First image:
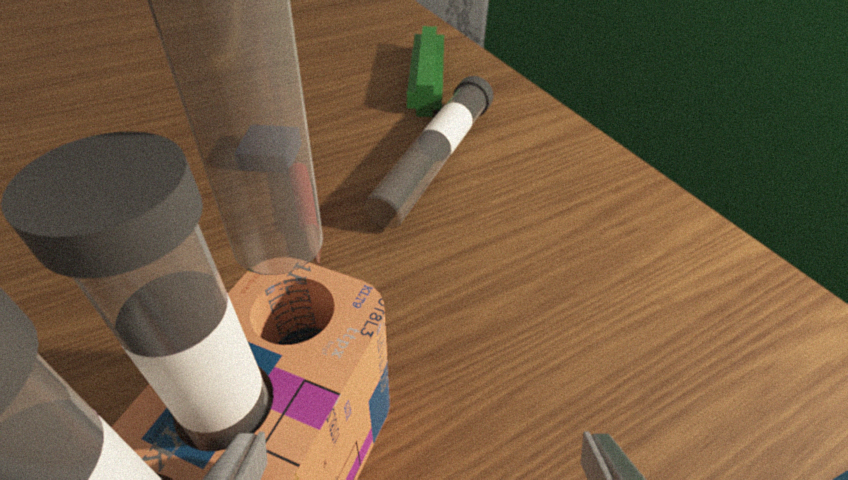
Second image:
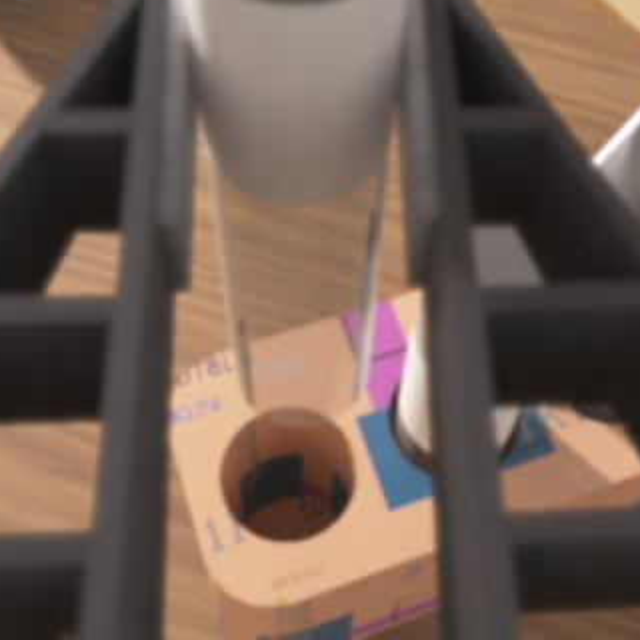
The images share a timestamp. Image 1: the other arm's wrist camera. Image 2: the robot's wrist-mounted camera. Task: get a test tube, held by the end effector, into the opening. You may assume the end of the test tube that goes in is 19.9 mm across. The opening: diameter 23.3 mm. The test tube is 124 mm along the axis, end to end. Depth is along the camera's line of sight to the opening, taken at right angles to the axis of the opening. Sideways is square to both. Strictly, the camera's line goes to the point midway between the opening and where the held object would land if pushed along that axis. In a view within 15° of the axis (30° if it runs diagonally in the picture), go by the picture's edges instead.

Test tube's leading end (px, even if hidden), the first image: [278, 244]
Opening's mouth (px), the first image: [292, 309]
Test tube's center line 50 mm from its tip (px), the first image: [226, 24]
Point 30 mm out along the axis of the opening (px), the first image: [272, 233]
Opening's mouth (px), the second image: [288, 473]
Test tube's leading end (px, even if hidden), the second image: [302, 366]
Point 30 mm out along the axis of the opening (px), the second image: [286, 411]
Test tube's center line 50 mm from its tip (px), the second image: [299, 185]
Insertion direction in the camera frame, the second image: [-0.09, 0.53, 0.84]
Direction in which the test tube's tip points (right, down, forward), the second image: [-0.09, 0.56, 0.82]
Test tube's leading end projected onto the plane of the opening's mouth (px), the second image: [302, 437]
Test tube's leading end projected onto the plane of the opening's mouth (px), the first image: [300, 326]
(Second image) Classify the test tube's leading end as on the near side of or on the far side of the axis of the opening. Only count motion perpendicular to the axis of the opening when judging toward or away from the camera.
Far side
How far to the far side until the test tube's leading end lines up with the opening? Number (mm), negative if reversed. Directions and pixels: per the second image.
-6.0
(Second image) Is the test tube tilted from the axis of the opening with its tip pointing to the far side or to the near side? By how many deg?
Near side, 2°
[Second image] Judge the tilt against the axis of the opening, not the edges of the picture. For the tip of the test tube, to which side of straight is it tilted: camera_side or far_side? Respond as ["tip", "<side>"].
["tip", "camera_side"]
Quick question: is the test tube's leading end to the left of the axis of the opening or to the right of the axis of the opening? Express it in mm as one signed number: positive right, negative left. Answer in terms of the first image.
0.8
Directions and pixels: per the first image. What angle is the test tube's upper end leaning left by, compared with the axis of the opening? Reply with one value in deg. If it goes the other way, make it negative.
-1
